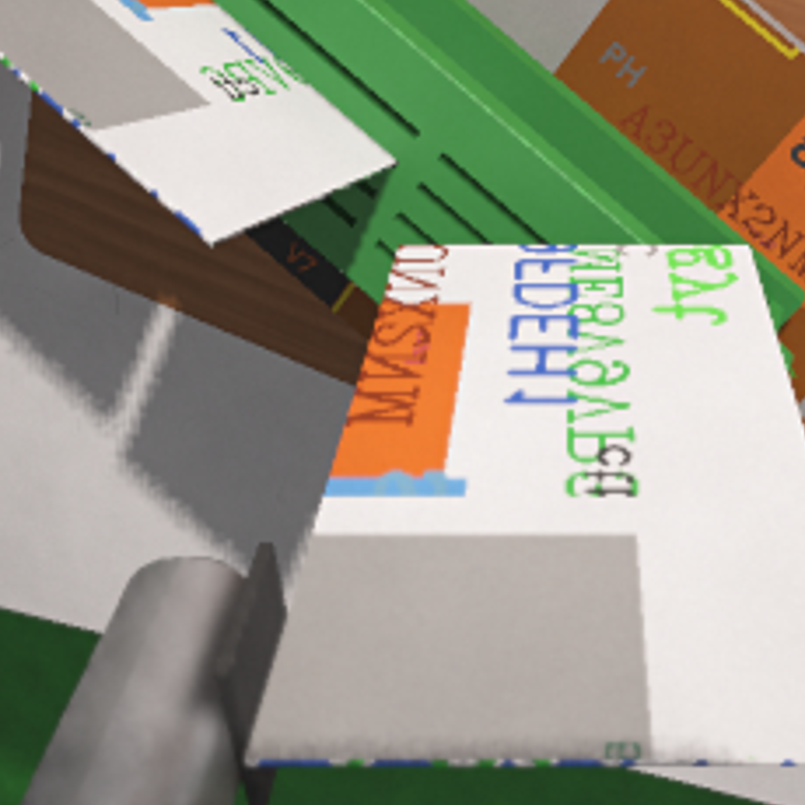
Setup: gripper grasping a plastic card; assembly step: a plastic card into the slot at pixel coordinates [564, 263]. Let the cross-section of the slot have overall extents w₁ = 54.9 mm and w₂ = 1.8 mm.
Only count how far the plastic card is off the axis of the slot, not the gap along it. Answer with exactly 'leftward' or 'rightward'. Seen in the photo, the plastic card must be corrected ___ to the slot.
leftward
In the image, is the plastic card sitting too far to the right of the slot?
Yes
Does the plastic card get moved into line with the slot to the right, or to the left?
left
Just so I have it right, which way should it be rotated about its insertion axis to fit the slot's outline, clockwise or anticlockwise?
Clockwise
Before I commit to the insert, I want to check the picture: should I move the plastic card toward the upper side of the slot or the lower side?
Move it toward the lower side in the picture.
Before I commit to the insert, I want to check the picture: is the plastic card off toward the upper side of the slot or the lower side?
It's off toward the upper side in the picture.
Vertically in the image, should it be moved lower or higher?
Lower
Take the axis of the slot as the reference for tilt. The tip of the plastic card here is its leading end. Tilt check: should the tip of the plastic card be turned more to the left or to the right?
right
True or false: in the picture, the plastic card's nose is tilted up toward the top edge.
True
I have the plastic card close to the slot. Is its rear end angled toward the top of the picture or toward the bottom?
Bottom
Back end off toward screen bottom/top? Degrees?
Toward screen bottom, 14°
